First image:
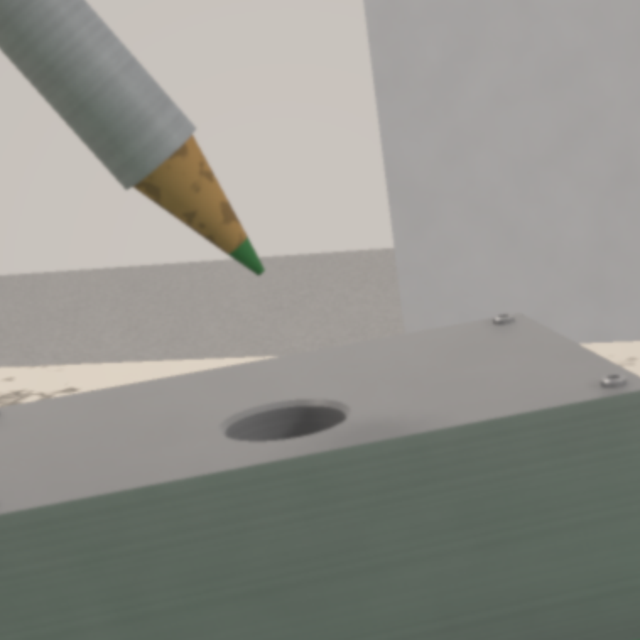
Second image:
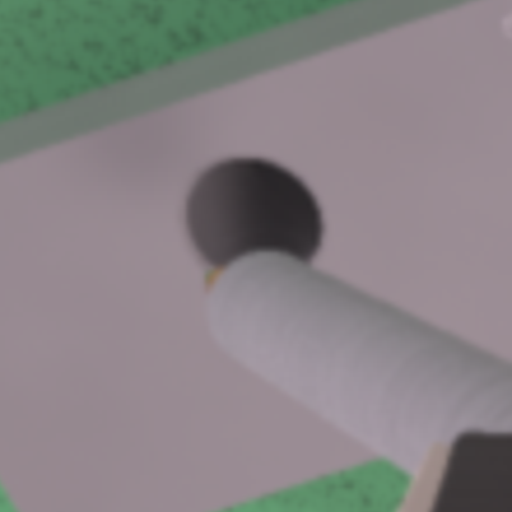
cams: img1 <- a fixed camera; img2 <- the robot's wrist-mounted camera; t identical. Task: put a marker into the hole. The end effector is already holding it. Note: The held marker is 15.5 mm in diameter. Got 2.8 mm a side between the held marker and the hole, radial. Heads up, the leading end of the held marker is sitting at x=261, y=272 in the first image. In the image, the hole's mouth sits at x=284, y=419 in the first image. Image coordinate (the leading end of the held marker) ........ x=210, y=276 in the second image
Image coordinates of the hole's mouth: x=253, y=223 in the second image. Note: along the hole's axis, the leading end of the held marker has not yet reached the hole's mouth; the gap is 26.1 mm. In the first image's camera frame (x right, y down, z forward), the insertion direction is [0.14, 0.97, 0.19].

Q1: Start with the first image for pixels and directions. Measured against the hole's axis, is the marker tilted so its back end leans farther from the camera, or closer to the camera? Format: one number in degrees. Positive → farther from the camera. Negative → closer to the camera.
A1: -2
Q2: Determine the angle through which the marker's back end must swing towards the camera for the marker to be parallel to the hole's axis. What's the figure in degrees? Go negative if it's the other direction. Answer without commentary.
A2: -2
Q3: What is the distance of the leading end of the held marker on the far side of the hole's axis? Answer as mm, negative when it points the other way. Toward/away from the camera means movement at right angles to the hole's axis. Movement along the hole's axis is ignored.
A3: -0.8
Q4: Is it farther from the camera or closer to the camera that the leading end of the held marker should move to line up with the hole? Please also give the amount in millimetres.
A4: farther, 0.8 mm
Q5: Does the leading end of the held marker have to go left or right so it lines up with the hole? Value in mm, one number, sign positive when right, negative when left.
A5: 0.3
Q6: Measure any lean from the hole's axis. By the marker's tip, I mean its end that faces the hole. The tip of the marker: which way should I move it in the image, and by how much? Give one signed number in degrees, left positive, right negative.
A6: 33°
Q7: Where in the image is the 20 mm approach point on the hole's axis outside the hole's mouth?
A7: x=268, y=306
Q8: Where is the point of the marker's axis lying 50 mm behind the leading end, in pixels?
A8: x=59, y=43
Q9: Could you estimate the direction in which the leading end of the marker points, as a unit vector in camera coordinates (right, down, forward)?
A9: [0.65, 0.74, 0.20]
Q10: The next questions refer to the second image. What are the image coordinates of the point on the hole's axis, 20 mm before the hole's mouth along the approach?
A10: x=220, y=267
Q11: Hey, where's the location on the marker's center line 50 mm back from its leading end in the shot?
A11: x=330, y=344
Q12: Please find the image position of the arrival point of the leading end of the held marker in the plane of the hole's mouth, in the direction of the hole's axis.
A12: x=253, y=218
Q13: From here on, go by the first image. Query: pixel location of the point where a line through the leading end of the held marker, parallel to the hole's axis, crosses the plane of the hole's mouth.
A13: x=283, y=421
